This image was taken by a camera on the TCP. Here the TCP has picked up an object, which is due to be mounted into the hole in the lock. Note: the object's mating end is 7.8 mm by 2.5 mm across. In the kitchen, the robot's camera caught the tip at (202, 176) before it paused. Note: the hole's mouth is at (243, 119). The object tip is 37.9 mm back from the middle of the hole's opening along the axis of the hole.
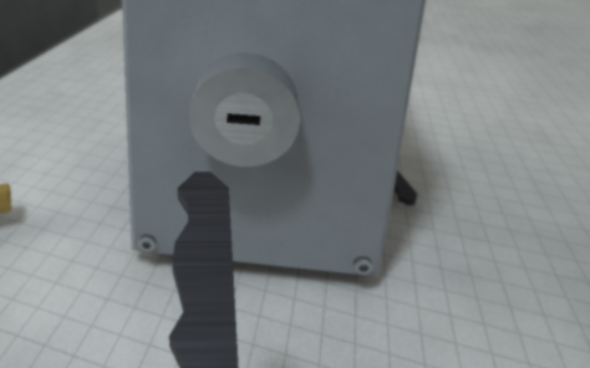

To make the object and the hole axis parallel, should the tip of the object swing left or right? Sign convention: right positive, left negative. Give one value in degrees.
8

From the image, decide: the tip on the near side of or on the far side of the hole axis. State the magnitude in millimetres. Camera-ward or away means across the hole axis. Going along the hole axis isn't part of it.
11.1 mm to the near side

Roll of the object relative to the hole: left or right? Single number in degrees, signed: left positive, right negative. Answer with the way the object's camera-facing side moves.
0

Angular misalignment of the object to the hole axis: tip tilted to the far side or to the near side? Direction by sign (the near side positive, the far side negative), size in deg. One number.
13

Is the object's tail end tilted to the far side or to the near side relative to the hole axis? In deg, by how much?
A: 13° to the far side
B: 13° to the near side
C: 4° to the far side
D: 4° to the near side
A

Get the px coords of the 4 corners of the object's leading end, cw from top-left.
(194, 171), (210, 171), (210, 182), (194, 182)

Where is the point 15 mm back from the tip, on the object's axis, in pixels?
(202, 273)

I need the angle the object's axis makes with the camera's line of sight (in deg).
51

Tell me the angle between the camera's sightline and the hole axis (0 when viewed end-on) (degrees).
30

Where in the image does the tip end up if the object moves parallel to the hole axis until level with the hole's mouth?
(223, 73)
